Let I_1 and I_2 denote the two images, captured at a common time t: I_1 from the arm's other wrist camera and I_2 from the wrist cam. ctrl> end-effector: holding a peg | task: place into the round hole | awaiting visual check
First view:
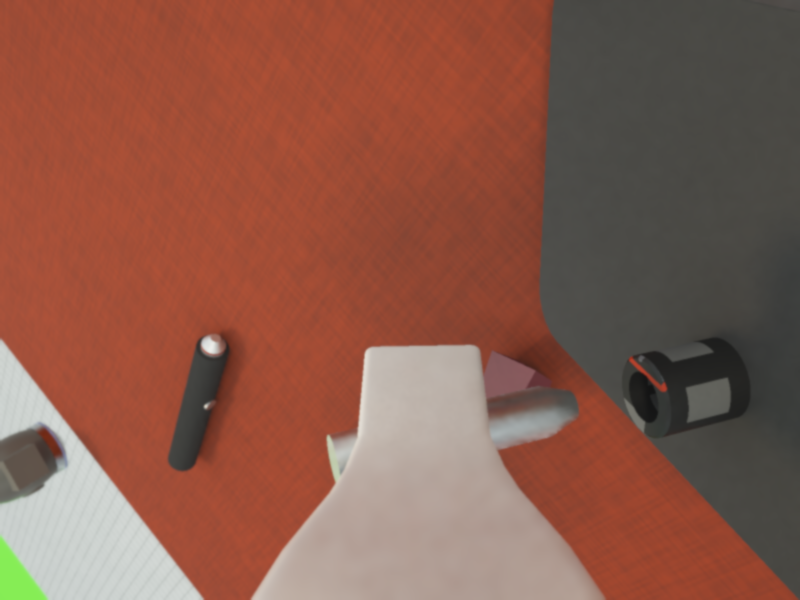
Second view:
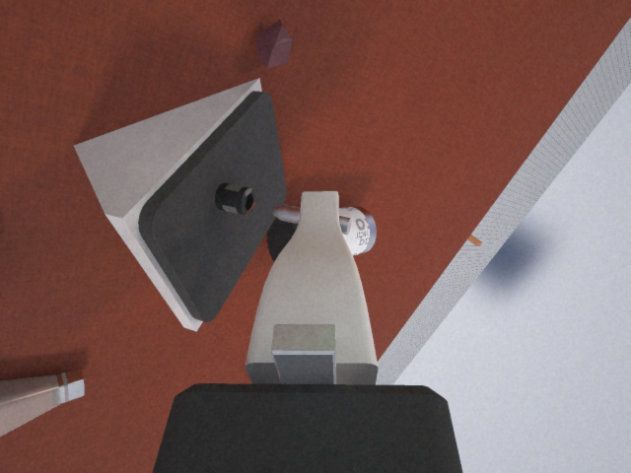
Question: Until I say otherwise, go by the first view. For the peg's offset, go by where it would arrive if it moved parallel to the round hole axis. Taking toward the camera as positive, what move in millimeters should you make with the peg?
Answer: -1.3 mm
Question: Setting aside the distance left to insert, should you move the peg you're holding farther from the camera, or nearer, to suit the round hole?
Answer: Farther
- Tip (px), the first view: (571, 404)
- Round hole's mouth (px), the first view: (643, 397)
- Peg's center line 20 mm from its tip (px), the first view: (433, 438)
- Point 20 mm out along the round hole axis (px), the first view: (513, 428)
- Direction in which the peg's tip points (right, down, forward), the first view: [0.95, -0.18, 0.26]
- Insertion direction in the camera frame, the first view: [0.95, -0.18, 0.26]
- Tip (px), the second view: (273, 210)
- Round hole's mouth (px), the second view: (249, 201)
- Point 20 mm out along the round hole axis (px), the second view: (292, 210)
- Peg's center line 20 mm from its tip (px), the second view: (318, 219)
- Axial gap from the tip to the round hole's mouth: 11.4 mm
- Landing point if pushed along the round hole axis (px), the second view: (249, 205)
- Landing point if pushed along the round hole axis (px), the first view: (645, 387)
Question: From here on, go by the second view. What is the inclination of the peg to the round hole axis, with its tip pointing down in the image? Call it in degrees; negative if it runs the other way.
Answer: 0
